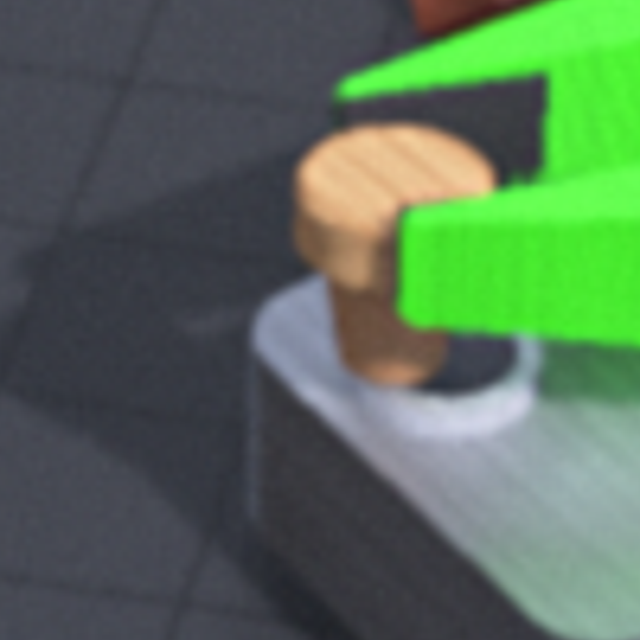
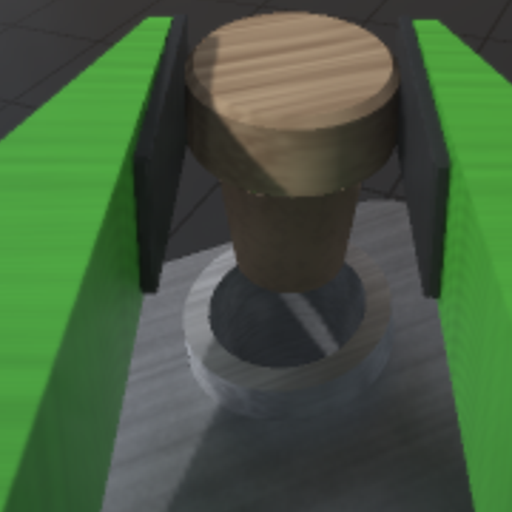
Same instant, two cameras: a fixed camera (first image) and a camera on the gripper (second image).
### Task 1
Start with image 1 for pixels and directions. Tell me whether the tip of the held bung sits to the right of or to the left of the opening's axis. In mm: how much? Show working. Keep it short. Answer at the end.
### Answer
Lower end at [391, 353], opening at [447, 351]
Gap along the axis ≈ 0.9 mm
Pushed straight in, it lands at [390, 358]
Its miss has a component of 56.5 px to the left
Scale that way ≈ 7.63 px/mm
Offset = 56.5 / 7.63 = 7.4 mm
So: Left, 7.4 mm
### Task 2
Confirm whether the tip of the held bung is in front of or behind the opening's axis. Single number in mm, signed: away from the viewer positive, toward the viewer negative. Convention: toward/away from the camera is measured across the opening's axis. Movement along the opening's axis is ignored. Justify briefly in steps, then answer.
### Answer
Image 1: lower end at [391, 353], opening at [447, 351]
Image 2: lower end at [289, 251], opening at [287, 302]
Let g be the gap along the axis, d the offset away from image 1's camera, and s the offset to the right in image 1
s ≈ -7.4 mm
In image 1 it looks -0.6 mm out along the axis: 0.75 g + 0.66 d = -0.6
In image 2 it looks 1.1 mm across the axis (right is positive): 0.92 d - 0.38 s = 1.1
Solving: g = 0.8 mm, d = -1.9 mm
So: -1.9
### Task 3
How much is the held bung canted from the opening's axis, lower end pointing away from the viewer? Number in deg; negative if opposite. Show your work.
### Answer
If it were straight, the held bung would be seen about 49° from end-on
It's seen about 55° from end-on
Its top leans 55 - 49 = 6° away from the viewer, so its lower end points toward the viewer
So: -6
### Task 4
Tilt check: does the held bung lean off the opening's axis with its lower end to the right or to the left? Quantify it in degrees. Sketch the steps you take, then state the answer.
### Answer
Lower end at [391, 353]
20 mm back along its center line: [393, 226]
If it were straight, that would be at [393, 236]
The difference has a component of 0.1 px to the left
At about 7.8 px/mm, that's 0.1 / 7.8 = 0.0 mm
Its top leans asin(0.0 / 20) = 0° that way
So: 0°
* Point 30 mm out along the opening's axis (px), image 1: [453, 174]
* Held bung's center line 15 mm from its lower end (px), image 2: [291, 151]
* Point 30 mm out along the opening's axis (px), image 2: [260, 78]
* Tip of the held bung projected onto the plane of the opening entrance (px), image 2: [290, 256]
